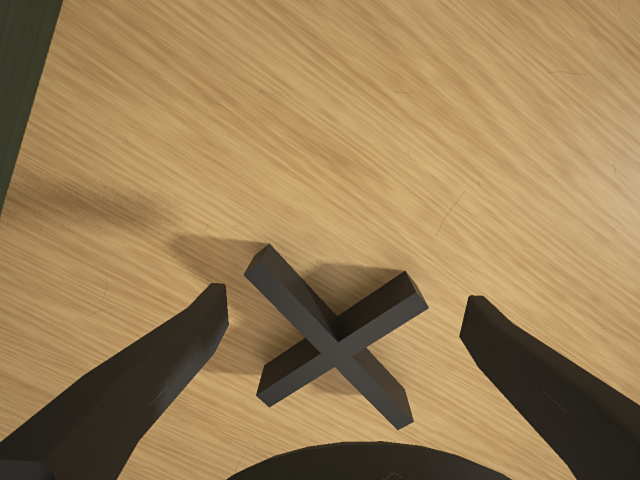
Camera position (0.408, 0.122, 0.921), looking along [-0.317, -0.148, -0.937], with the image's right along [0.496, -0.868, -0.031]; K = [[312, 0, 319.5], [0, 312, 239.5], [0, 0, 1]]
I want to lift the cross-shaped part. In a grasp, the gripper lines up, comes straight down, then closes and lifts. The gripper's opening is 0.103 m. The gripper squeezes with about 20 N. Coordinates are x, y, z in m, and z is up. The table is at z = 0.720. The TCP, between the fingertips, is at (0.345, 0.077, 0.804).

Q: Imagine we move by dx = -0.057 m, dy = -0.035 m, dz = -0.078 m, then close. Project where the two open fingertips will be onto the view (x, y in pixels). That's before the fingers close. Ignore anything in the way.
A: (272, 326) and (410, 333)

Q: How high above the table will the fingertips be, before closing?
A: 0.006 m

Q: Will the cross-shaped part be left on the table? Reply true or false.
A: false

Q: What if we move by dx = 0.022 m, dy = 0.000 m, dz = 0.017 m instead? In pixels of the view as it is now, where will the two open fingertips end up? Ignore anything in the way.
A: (236, 287) and (521, 301)

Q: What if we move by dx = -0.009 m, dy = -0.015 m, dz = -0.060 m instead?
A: (272, 275) and (434, 283)
